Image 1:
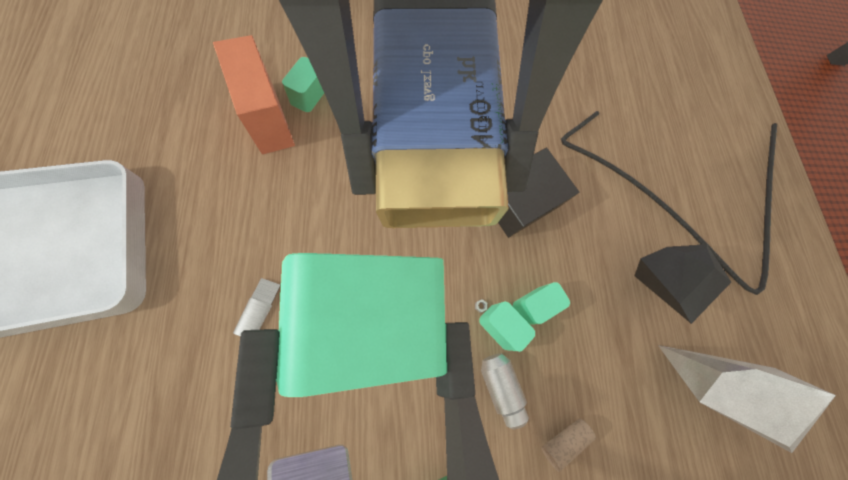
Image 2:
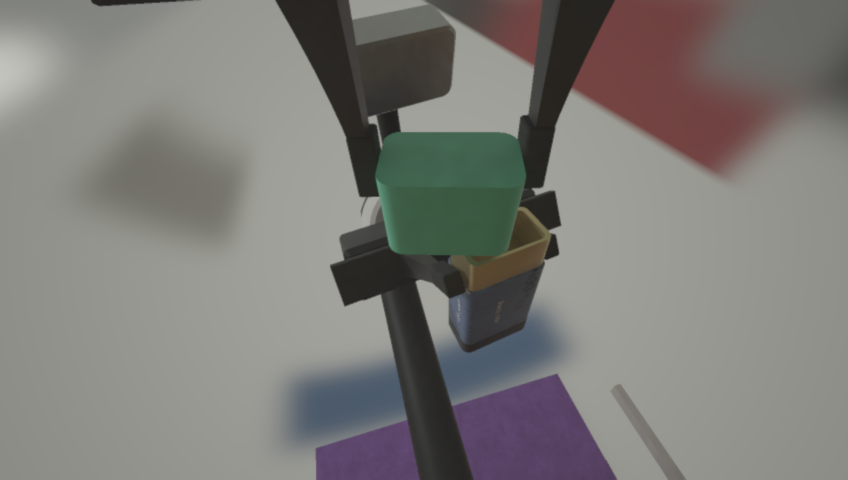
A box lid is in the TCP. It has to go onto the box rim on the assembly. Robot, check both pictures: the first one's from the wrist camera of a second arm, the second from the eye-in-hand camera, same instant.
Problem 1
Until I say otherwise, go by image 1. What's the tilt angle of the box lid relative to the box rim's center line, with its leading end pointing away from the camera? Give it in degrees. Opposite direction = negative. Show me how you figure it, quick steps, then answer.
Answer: If it were straight, the box lid would be seen about 81° from end-on
It's seen about 84° from end-on
Its tail end leans 84 - 81 = 3° away from the camera, so its leading end points toward the camera
=> -3
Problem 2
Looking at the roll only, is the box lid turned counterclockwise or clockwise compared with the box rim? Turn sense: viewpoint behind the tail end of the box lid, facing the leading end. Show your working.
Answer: Across its leading end, its midline runs from (284, 258) to (429, 262)
Matched to the box rim, that would run from (290, 261) to (437, 259)
So it's rolled about 26° clockwise
=> clockwise
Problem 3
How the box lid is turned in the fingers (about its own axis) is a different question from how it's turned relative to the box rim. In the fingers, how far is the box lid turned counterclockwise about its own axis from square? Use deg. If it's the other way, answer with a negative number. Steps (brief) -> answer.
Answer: Across its leading end, its midline runs from (284, 258) to (429, 262)
Square in the fingers, that would run from (284, 258) to (431, 261)
So it's rolled about 4° clockwise
=> -4
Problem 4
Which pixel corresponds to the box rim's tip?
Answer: (441, 218)
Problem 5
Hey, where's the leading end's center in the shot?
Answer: (364, 260)
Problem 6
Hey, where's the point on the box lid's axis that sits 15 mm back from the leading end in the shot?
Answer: (363, 320)
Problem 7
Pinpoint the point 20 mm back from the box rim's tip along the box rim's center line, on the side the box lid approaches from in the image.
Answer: (443, 293)
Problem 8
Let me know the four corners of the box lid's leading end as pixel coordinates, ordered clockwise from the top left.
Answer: (288, 252), (450, 257), (412, 265), (281, 262)
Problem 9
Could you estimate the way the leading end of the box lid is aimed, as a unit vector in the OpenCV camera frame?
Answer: [-0.02, -0.99, 0.16]
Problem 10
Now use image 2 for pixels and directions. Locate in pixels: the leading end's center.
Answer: (448, 227)
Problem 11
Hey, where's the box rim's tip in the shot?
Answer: (500, 234)
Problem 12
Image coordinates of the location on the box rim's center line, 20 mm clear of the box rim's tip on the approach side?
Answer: (507, 191)
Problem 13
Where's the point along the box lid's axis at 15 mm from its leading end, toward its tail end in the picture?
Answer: (449, 192)
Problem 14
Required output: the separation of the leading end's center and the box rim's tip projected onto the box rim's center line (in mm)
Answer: 11.2
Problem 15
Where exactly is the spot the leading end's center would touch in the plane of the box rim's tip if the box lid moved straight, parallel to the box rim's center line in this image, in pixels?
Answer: (448, 249)
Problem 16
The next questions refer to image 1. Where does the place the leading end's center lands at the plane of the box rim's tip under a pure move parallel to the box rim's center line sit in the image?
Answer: (365, 218)
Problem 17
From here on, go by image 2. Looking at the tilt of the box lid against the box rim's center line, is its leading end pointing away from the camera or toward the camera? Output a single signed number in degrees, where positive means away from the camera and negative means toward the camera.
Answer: 3
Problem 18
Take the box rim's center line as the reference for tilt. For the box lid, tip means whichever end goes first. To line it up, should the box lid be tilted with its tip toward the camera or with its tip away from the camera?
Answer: Tilt it 3° with its tip toward the camera.
